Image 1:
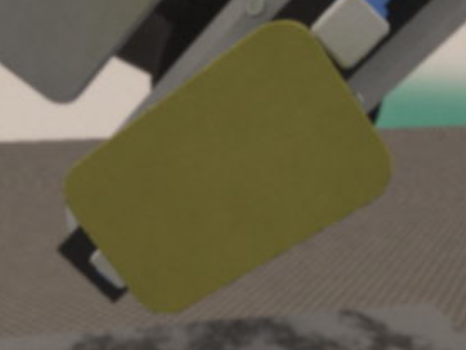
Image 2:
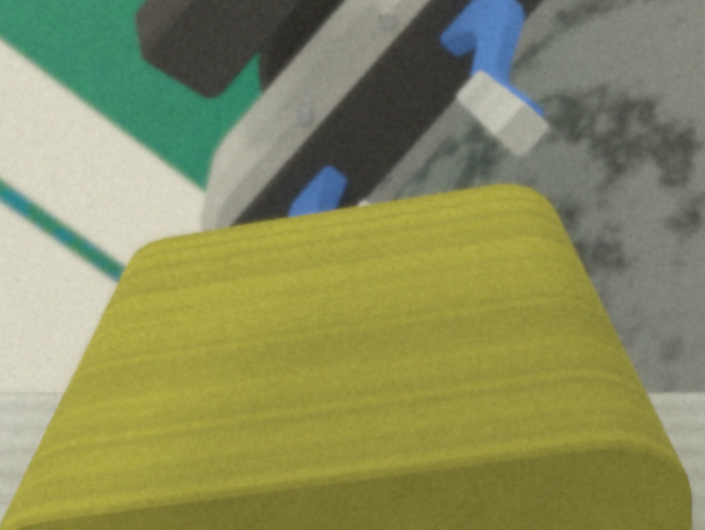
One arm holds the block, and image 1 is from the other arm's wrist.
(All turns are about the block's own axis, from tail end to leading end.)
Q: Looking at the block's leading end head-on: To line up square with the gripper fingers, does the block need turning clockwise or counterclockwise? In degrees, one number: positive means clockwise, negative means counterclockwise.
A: -10.8

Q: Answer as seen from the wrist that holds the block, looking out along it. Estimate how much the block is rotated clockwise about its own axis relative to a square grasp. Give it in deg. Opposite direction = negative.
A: -10.8

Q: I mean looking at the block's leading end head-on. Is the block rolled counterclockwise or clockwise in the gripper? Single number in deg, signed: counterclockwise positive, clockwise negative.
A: -10.8

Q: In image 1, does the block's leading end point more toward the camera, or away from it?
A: Toward

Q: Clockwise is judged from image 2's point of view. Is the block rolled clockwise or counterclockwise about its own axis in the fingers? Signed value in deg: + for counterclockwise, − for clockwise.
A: 10.8
